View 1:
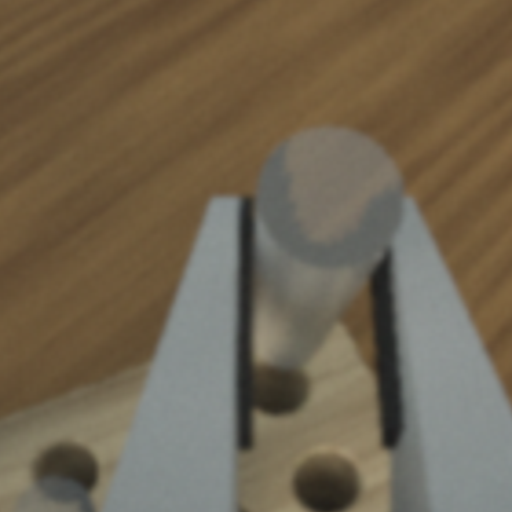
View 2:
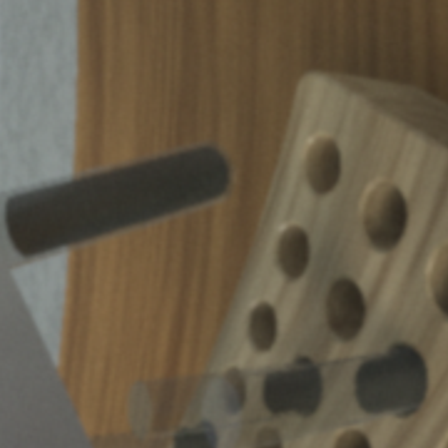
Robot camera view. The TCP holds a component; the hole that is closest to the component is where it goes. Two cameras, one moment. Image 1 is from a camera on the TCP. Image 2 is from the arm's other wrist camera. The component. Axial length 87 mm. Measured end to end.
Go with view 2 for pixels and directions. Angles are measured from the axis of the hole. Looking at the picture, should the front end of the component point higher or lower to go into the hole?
lower
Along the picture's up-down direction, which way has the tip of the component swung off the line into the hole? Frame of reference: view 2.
Upward
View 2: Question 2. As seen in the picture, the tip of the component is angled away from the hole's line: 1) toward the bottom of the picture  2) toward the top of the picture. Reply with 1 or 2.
2
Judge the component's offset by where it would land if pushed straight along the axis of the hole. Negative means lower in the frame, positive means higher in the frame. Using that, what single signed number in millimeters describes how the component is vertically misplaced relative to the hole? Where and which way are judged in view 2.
-2 mm
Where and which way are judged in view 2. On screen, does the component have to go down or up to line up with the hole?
Up
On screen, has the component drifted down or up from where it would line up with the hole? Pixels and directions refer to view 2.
Down
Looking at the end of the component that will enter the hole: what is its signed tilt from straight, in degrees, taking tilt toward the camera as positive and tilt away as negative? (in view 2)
-13.4°
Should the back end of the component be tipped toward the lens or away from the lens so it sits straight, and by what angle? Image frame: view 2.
Away from the lens, 13.4°
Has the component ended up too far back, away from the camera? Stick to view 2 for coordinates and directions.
No
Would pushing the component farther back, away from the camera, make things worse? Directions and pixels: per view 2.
No
